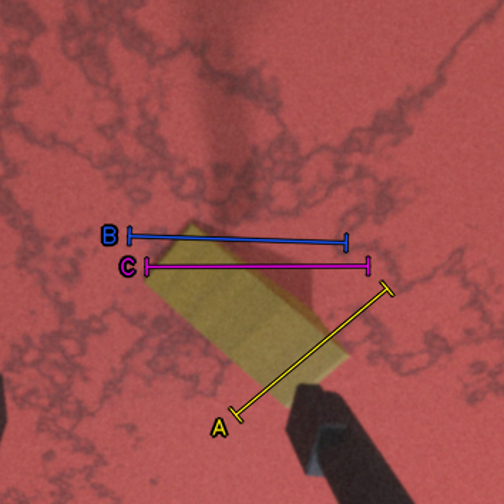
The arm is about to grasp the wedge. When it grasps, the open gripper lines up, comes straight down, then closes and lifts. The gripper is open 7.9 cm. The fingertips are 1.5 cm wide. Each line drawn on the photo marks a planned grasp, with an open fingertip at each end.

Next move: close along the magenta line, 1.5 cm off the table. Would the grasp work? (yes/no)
no
